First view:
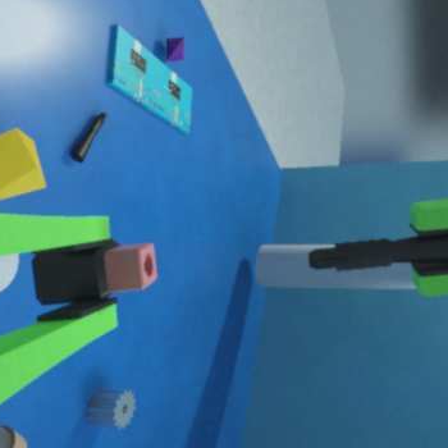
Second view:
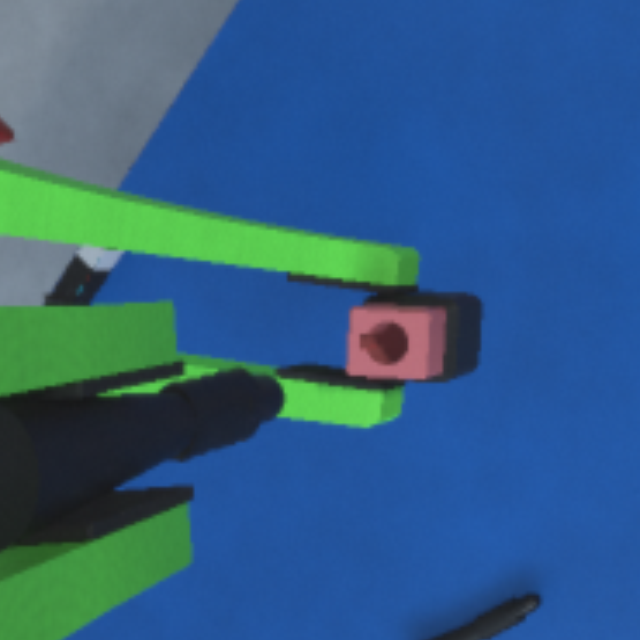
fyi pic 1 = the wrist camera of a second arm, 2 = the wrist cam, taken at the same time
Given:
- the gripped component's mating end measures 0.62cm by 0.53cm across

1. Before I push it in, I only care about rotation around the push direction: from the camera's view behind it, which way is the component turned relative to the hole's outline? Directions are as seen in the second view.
Counterclockwise
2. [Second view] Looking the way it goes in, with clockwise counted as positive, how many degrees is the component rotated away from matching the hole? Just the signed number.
-7.5
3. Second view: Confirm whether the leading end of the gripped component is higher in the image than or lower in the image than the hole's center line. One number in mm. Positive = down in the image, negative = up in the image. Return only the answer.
+2.6
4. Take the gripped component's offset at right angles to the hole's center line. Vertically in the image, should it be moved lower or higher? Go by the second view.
Higher
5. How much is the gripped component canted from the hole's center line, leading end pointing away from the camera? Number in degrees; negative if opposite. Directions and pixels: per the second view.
0.0
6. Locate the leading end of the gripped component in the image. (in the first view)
(308, 260)
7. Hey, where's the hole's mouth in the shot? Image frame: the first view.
(148, 265)
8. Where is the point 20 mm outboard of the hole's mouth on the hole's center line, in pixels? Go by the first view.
(231, 257)
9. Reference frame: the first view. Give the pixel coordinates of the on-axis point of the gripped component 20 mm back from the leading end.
(385, 252)
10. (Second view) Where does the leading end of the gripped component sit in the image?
(267, 396)
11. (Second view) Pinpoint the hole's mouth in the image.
(387, 343)
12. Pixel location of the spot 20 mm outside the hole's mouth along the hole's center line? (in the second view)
(333, 356)
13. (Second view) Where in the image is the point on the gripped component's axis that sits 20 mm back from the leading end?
(178, 421)
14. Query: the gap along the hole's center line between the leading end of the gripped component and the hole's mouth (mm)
39.2
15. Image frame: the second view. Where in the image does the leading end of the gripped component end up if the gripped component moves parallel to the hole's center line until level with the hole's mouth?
(387, 362)
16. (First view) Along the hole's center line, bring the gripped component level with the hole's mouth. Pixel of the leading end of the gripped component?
(150, 275)
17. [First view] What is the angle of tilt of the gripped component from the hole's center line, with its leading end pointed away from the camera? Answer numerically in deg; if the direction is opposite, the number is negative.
0.0
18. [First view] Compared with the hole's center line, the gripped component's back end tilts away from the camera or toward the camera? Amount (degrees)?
0.0 degrees
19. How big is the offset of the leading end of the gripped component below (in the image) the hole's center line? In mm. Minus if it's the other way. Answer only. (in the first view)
+2.6
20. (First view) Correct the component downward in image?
No
